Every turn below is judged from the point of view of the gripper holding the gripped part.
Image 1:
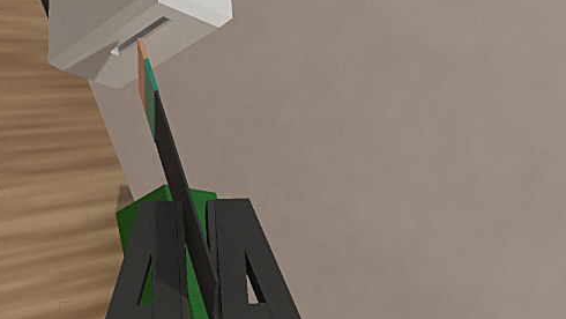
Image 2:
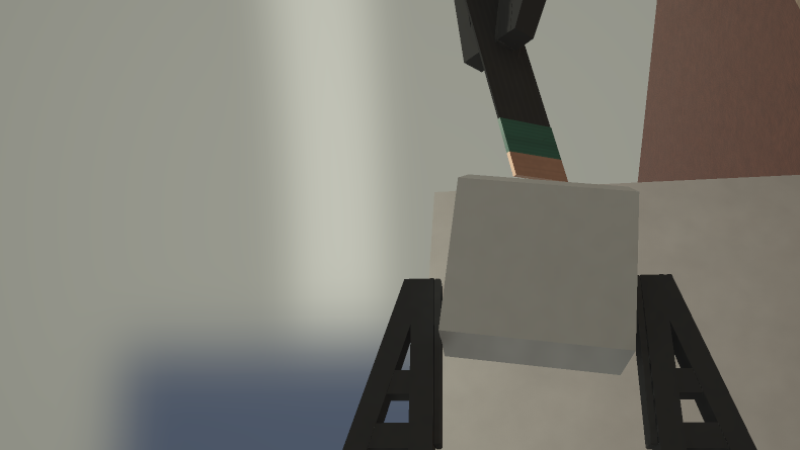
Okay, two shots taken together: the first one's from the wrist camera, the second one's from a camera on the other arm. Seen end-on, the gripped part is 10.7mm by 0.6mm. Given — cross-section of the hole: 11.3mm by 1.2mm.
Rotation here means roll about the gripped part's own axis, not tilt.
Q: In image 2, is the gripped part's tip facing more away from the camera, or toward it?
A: Toward
